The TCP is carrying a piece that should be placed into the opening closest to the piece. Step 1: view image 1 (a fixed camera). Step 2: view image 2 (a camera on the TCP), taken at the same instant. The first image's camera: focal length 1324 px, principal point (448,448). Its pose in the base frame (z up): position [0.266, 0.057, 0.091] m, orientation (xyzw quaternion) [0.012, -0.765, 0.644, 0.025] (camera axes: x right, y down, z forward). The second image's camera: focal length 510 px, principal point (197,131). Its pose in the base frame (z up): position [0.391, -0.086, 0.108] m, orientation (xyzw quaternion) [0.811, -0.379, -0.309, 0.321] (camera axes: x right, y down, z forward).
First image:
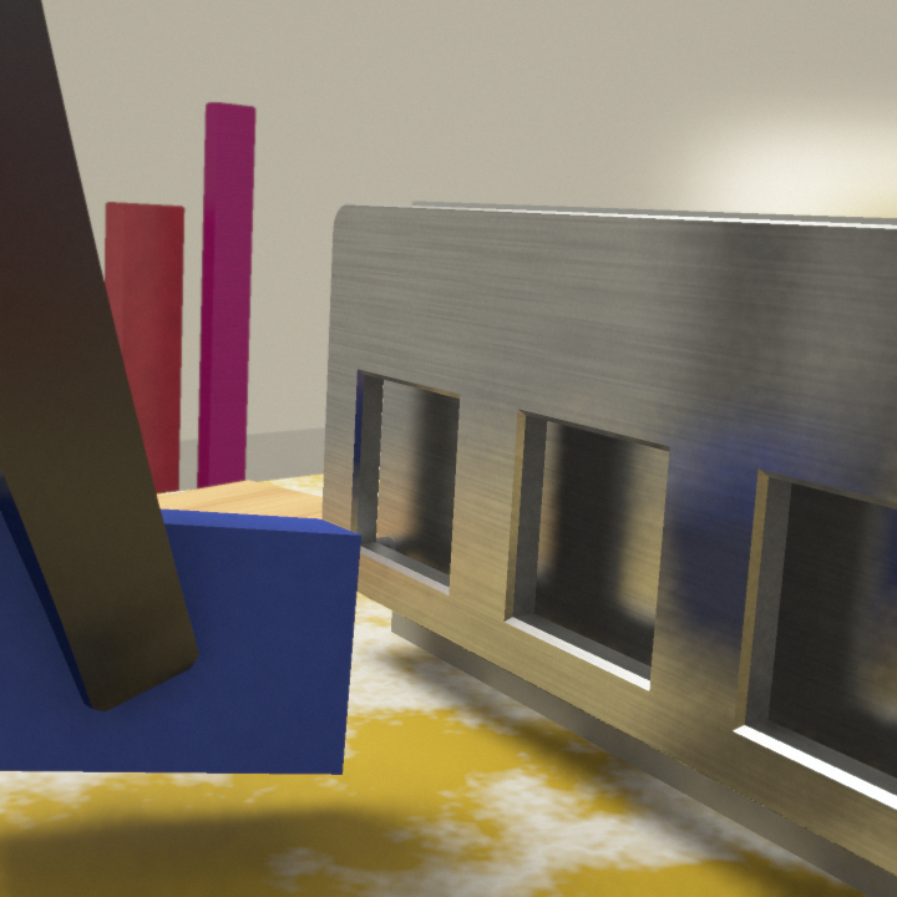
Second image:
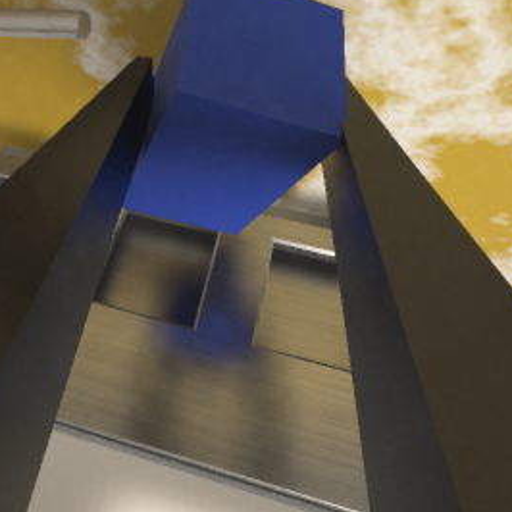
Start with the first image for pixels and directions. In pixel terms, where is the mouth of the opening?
(579,541)

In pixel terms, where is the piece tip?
(330,636)

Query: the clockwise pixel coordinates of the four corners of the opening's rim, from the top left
(520,415), (664,452), (645,682), (507,617)

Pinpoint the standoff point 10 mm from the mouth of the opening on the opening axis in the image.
(528,547)

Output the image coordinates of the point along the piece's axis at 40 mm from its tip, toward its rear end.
(46,625)

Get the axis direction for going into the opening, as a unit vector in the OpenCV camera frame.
[0.83, -0.05, 0.55]

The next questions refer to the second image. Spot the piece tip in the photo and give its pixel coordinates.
(187,168)

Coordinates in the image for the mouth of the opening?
(156,261)

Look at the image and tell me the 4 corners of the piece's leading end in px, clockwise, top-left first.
(142,105), (245,134), (236,235), (119,207)

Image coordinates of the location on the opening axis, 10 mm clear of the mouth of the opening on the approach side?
(154,247)

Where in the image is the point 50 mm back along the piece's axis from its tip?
(256,64)

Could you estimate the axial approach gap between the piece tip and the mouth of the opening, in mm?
40 mm

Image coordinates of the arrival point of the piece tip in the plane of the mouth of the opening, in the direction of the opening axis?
(189,233)

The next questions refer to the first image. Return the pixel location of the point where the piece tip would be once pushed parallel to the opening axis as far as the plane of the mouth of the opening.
(544,605)

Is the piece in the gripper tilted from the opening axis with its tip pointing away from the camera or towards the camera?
Towards

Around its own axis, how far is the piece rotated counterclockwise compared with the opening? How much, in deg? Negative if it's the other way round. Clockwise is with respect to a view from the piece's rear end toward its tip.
9

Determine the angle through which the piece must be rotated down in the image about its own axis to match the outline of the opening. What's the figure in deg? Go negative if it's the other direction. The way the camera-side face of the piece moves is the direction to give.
9

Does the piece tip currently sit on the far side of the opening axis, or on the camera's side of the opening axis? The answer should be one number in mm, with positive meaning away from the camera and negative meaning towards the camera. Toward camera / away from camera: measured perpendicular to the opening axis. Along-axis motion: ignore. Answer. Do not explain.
11

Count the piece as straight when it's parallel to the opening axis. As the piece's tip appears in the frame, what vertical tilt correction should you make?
Tip tilted up

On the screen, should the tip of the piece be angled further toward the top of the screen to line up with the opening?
Yes

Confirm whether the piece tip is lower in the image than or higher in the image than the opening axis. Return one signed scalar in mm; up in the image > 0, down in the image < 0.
-9

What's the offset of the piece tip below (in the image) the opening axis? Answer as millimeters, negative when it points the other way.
9

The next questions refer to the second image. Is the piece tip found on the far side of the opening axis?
Yes

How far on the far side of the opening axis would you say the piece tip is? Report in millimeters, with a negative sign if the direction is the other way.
9
